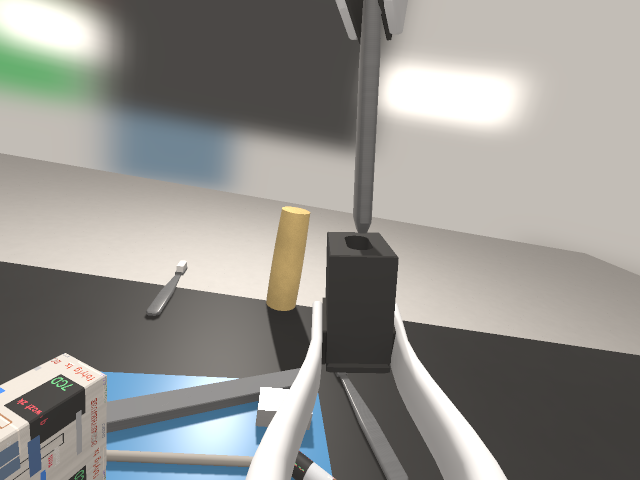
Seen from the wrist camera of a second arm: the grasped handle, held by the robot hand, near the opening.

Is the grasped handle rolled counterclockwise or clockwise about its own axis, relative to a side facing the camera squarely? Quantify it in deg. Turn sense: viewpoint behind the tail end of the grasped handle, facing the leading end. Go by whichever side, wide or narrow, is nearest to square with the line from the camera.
counterclockwise, 8°
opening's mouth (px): [358, 242]
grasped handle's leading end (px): [361, 230]
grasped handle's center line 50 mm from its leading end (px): [368, 70]
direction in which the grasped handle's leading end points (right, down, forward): [-0.02, 0.98, 0.22]
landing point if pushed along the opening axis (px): [360, 242]
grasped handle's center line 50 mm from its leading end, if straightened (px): [369, 70]
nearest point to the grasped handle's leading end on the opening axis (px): [358, 230]
